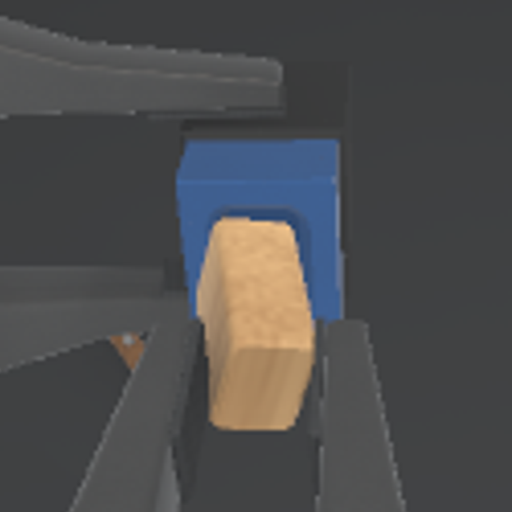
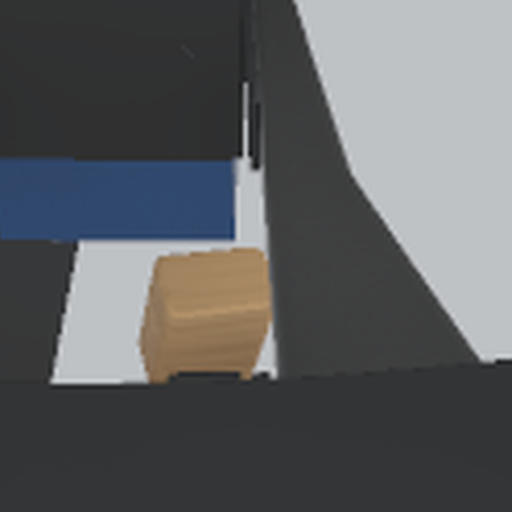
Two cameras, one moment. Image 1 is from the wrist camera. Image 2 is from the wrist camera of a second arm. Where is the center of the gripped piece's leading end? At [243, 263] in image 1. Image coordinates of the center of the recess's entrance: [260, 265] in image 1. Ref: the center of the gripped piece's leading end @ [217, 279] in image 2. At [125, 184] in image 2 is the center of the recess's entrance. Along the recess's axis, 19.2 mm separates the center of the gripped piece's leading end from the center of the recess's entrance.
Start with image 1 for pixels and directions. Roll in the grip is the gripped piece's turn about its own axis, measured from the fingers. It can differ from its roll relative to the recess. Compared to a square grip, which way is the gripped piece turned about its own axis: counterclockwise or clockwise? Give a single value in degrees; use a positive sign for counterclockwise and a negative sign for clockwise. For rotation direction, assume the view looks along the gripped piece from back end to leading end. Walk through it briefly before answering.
Across its leading end, its midline runs from [208, 260] to [277, 266]
Square in the fingers, that would run from [207, 268] to [278, 258]
So it's rolled about 17° clockwise
Answer: -17

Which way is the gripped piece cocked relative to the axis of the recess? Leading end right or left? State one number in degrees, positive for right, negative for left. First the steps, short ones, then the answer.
Leading end at [243, 263]
20 mm back along its center line: [259, 363]
If it were straight, that would be at [229, 343]
The difference has a component of 33.1 px right
At about 7.37 px/mm, that's 33.1 / 7.37 = 4.5 mm
Its back end leans asin(4.5 / 20) = 13° that way, so its leading end points left
Answer: -13

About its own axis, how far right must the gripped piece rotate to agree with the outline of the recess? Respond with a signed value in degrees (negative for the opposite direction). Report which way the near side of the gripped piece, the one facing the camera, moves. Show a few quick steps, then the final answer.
Across its leading end, its midline runs from [208, 260] to [277, 266]
Matched to the recess, that would run from [207, 268] to [278, 259]
So it's rolled about 16° right
Answer: -16

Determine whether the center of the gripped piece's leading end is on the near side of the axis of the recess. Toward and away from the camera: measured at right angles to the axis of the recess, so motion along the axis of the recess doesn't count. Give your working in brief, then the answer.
Image 1: leading end at [243, 263], recess at [260, 265]
Image 2: leading end at [217, 279], recess at [125, 184]
Let g be the gap along the axis, d the offset away from image 1's camera, and s the offset to the right in image 1
s ≈ -2.8 mm
In image 1 it looks 0.1 mm out along the axis: 0.54 g + 0.84 d + 0.01 s = 0.1
In image 2 it looks 16.3 mm out along the axis: 0.78 g + 0.03 d - 0.63 s = 16.3
Solving: g = 19.1 mm, d = -12.1 mm
Answer: Yes

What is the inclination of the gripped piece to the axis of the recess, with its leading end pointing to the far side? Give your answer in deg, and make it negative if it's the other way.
-9

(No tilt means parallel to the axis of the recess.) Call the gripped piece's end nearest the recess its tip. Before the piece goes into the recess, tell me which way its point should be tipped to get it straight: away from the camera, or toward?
Away

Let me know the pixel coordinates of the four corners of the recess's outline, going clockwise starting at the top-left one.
[215, 214], [297, 214], [303, 313], [225, 314]

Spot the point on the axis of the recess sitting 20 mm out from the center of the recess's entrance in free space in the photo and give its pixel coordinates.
[250, 335]

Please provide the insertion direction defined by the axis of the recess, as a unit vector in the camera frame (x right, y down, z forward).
[-0.08, -0.45, 0.89]

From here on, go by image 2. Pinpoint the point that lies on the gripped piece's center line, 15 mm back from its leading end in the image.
[203, 329]

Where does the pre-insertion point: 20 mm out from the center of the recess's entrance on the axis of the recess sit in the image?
[136, 281]

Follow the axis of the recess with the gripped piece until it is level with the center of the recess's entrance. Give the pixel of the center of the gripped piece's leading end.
[211, 185]

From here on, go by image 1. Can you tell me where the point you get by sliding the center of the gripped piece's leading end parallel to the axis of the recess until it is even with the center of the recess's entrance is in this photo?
[254, 200]
